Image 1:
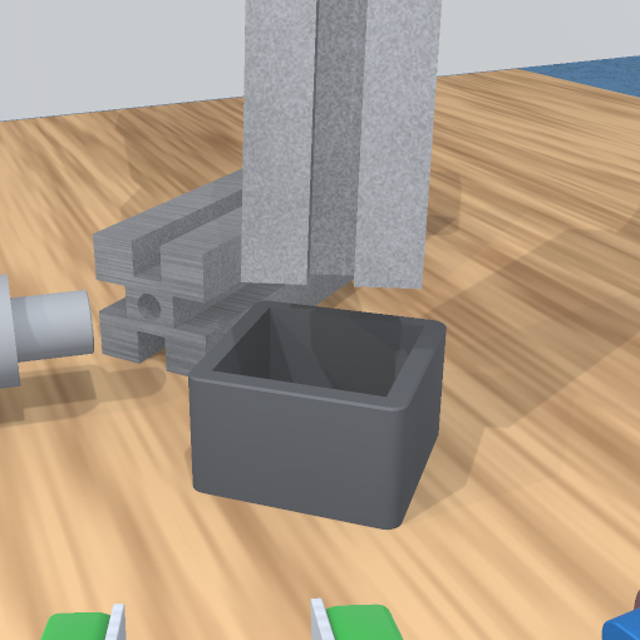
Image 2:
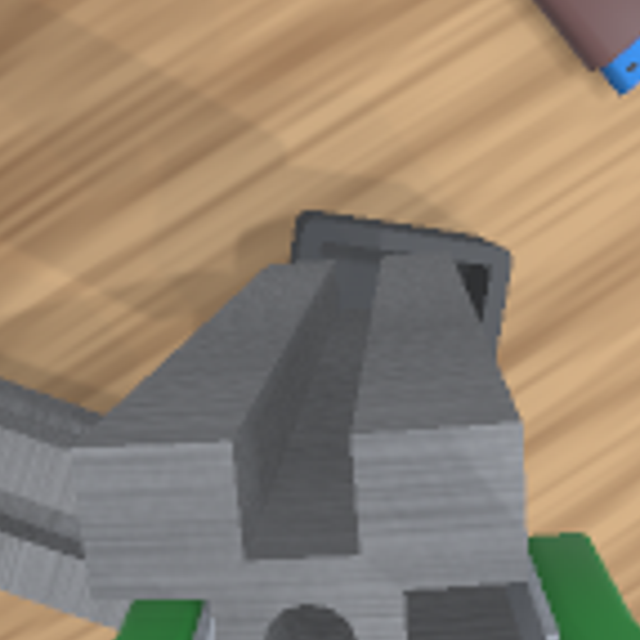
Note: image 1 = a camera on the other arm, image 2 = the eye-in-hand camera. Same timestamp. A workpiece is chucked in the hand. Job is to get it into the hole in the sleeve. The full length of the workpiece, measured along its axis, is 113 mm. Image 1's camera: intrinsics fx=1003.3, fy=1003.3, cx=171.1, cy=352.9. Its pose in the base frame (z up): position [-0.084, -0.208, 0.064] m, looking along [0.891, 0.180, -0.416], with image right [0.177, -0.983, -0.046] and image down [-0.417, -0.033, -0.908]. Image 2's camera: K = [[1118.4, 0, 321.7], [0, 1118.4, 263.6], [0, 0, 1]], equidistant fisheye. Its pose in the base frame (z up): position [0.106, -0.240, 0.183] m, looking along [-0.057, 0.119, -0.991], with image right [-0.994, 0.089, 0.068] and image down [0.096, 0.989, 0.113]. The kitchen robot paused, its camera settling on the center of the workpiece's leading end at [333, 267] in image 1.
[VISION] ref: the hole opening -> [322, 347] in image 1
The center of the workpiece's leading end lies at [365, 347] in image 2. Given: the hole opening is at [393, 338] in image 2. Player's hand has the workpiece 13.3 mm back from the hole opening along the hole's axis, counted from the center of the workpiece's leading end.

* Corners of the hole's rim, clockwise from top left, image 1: [269, 307], [424, 326], [386, 396], [211, 370]
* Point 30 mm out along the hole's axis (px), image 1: [324, 186]
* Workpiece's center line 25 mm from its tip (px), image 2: [359, 379]
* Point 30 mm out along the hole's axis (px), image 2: [419, 373]
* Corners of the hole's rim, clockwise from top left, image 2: [321, 240], [491, 266], [461, 432], [295, 410]
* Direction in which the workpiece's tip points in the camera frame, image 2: [0.07, -0.11, 0.99]
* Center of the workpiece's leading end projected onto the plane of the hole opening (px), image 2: [357, 333]
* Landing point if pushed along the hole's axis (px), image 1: [331, 333]
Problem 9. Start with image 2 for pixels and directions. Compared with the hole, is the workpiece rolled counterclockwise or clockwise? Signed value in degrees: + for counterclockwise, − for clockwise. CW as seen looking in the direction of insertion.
+13.6
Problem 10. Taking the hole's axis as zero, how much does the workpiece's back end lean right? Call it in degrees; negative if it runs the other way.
-8.0
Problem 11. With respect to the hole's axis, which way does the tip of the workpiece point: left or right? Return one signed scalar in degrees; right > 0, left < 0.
+8.0
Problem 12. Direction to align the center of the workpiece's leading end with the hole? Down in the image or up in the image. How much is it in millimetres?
0.9 mm down
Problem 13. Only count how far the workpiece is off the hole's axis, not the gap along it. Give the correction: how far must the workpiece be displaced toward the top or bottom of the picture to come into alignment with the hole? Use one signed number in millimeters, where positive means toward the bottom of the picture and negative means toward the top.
+0.9 mm
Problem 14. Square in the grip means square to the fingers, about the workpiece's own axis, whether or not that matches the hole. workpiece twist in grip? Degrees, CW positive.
-2.4°
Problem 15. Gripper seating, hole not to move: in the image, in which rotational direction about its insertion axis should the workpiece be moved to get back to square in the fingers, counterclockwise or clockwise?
Clockwise
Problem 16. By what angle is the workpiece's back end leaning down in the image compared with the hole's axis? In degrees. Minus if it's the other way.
-0.3
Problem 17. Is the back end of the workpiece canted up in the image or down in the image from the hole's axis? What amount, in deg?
0.3° up
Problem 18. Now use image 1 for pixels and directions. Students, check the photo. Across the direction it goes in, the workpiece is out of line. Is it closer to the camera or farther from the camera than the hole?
Farther
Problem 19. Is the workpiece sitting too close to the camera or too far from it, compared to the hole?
Too far
